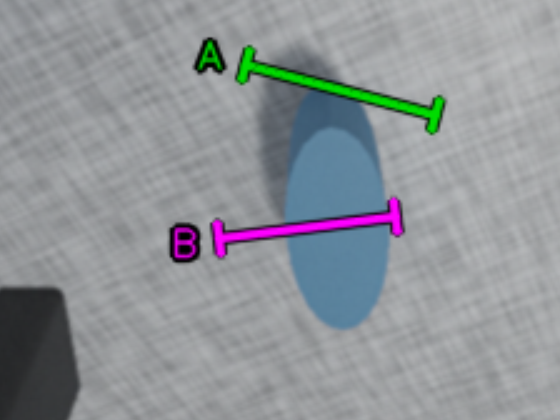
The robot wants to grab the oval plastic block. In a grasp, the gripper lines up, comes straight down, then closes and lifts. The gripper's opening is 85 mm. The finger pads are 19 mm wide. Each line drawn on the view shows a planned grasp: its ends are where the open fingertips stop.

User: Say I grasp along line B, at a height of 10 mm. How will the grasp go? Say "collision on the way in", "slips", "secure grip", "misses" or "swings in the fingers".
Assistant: secure grip
